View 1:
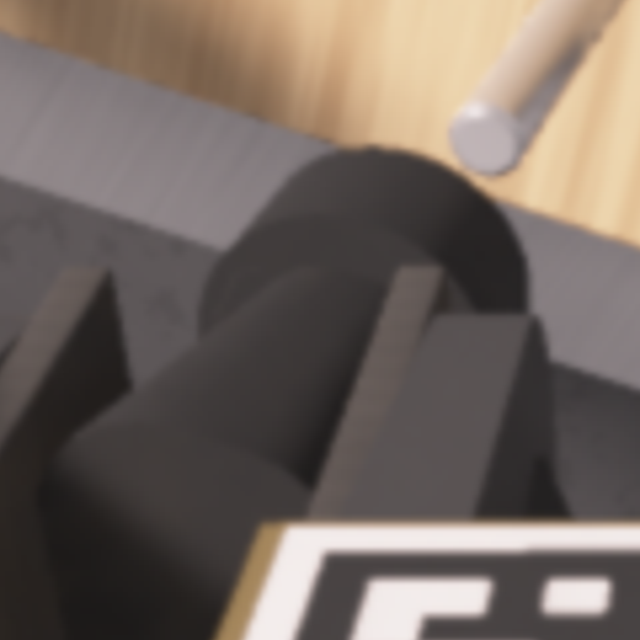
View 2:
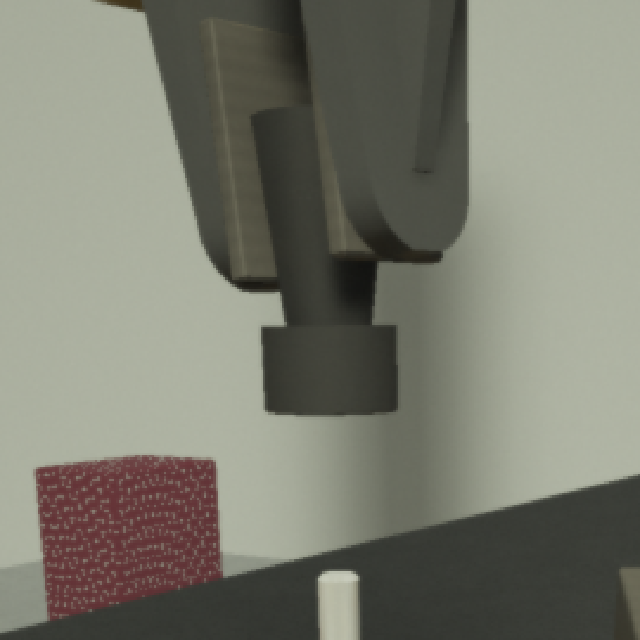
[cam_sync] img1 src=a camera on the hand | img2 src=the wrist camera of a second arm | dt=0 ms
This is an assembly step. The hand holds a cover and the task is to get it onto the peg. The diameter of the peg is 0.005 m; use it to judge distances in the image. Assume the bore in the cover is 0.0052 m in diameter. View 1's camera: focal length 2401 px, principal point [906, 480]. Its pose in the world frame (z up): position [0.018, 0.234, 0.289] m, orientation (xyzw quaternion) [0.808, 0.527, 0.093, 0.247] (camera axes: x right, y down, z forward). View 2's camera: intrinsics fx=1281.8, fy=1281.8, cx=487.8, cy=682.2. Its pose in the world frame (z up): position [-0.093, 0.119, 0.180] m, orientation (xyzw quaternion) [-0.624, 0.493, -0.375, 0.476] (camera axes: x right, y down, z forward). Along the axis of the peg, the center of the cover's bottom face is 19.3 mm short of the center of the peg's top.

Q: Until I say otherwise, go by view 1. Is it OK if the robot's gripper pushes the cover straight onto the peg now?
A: Yes. It's lined up and straight, so push it straight on.

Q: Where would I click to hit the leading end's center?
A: [396, 273]

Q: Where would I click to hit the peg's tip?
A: [485, 144]

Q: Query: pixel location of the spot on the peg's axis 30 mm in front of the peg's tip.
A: [334, 361]

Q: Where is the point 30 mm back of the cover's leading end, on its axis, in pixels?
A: [202, 552]

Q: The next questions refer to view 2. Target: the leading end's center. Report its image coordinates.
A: [332, 411]

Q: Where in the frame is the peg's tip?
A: [338, 573]

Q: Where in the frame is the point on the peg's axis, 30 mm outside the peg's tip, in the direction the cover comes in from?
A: [329, 316]

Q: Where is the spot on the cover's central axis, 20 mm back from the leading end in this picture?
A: [325, 231]

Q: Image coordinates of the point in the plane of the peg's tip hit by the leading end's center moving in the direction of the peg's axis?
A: [337, 573]

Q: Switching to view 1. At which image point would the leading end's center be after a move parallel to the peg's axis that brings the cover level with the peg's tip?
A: [486, 143]
